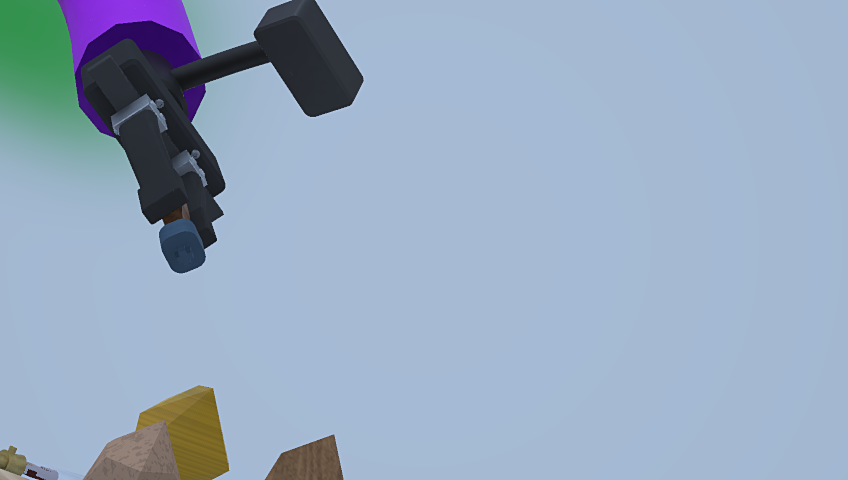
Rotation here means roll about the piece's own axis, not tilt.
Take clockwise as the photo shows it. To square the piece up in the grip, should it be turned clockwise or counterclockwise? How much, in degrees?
counterclockwise, 10 degrees

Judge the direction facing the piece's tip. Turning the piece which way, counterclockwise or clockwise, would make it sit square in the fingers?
counterclockwise
